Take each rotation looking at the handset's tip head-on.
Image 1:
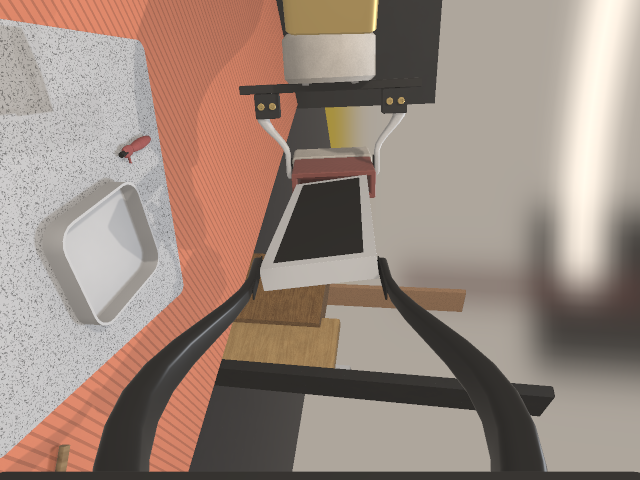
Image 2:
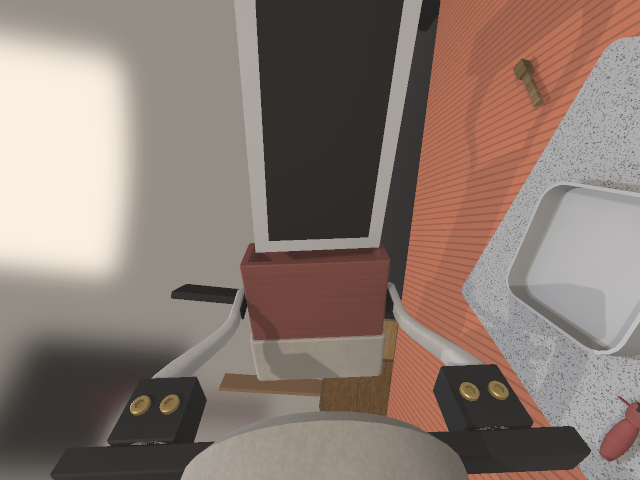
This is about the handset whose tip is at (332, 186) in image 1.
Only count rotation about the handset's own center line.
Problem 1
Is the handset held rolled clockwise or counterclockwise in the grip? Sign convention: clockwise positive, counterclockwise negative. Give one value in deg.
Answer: +9.3
